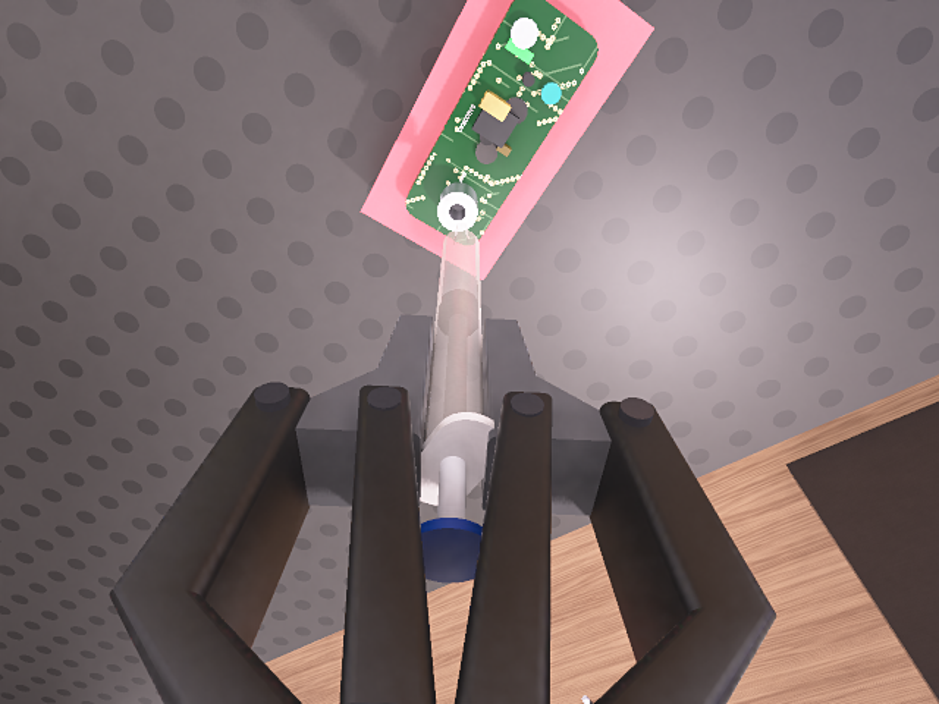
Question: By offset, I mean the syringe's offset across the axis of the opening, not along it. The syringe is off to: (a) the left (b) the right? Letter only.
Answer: b
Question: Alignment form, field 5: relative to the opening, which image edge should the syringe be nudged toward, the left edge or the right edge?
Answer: Left edge
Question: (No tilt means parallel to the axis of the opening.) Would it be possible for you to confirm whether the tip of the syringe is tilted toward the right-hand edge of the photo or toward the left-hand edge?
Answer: It is tilted toward the left-hand edge.
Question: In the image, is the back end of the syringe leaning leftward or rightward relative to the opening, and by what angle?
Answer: Rightward, 2°
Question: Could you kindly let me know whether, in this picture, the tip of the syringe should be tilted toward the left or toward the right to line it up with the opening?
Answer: The tip should be tilted toward the right.
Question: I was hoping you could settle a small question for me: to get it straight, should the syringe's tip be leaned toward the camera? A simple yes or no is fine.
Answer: No
